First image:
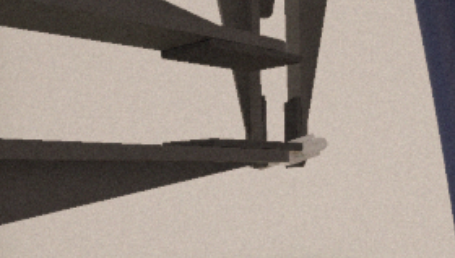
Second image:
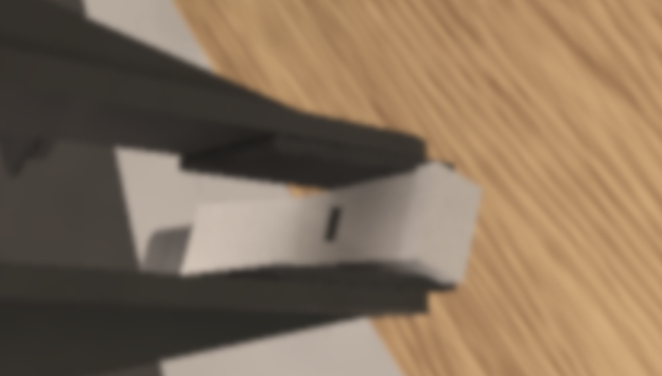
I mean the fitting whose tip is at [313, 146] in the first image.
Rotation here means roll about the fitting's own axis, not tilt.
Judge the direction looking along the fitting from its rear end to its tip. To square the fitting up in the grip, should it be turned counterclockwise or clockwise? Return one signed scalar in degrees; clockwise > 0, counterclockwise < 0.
-17
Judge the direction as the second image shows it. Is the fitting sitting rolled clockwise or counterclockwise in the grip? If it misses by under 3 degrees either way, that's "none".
clockwise
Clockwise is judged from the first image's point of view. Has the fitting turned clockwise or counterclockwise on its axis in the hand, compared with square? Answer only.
counterclockwise
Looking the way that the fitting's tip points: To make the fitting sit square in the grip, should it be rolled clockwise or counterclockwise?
counterclockwise
